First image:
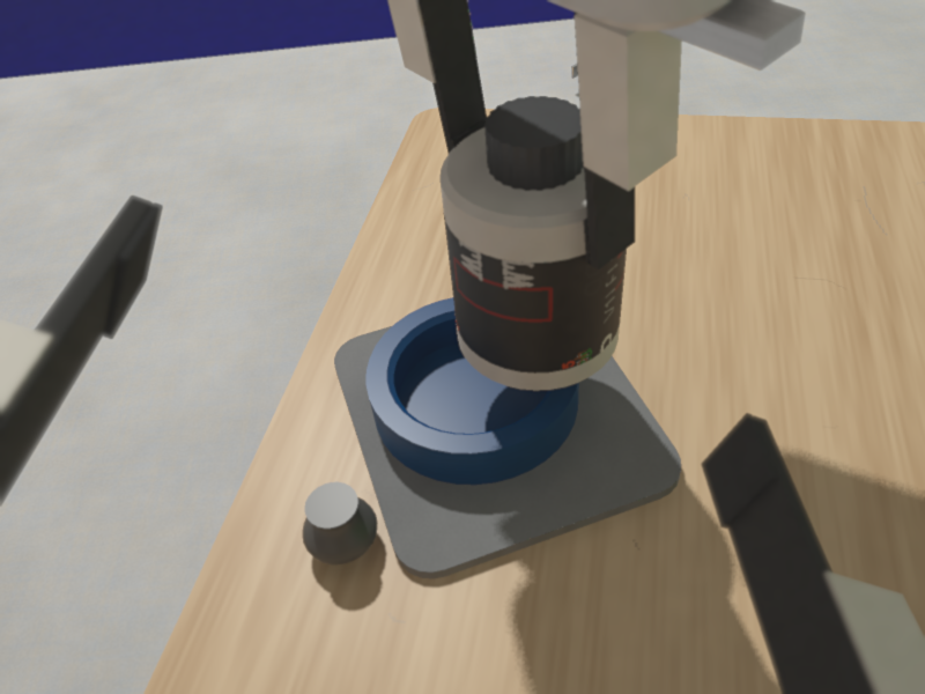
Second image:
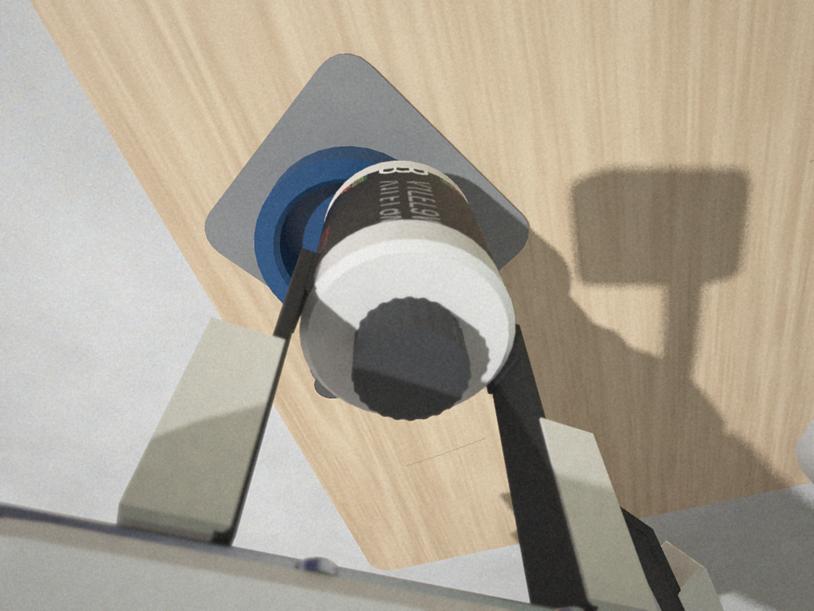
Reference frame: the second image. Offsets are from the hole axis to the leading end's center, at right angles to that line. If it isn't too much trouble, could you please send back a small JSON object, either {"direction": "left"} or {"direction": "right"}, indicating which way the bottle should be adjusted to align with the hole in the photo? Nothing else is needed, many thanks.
{"direction": "left"}
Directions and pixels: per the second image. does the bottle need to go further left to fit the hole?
yes
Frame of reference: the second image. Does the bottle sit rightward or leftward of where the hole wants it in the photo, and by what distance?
Rightward, 17.0 mm
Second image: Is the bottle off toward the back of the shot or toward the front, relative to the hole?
Toward the front
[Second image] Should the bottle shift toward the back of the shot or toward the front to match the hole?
Toward the back
